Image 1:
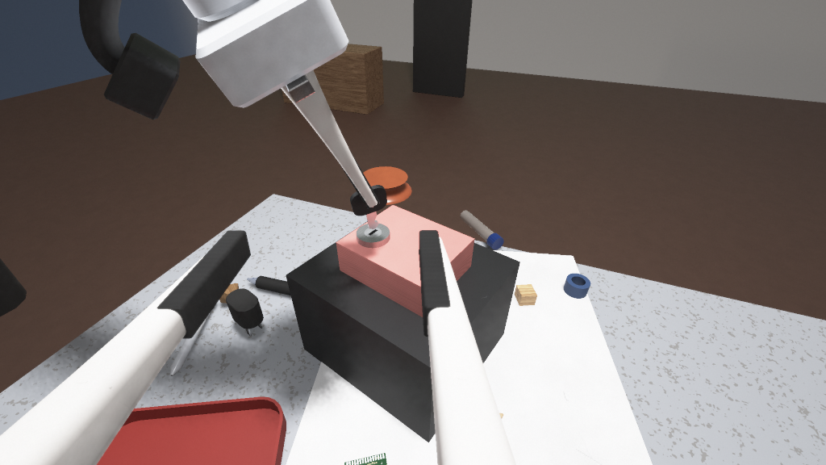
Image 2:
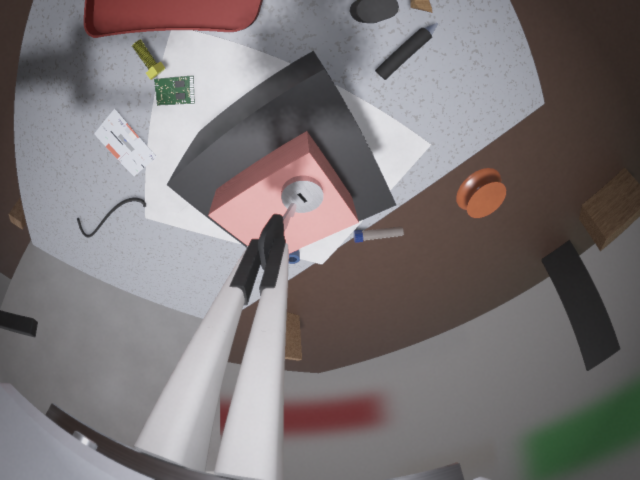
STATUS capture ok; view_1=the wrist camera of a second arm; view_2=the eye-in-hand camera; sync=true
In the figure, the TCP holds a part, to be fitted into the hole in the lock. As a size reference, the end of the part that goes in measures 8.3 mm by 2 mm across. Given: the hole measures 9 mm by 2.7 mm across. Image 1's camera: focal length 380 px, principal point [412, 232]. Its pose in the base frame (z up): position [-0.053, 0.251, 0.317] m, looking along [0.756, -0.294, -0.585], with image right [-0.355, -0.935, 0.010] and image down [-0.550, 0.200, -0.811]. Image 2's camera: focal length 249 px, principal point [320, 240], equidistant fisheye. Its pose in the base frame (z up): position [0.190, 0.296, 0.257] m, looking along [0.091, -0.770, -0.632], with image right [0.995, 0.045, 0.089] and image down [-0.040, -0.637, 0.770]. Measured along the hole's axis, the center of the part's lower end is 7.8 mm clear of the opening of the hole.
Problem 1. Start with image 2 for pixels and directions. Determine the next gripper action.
Tilt the part's rear end 20° right and 10° away from the camera, pivoting on its tip. Roll it 31° counterclockwise, as seen from its rear end. Shift the part 5.0 mm right. Then slide it straight in.

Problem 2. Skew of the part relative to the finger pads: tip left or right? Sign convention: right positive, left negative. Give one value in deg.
+15
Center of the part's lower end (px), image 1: [374, 227]
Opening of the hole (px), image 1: [373, 232]
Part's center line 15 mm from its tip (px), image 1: [372, 217]
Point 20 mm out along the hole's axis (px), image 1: [371, 211]
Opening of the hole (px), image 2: [302, 197]
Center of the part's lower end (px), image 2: [294, 206]
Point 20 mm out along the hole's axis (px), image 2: [303, 219]
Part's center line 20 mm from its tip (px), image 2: [283, 224]
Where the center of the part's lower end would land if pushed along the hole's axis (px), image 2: [294, 197]
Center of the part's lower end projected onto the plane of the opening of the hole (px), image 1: [374, 235]
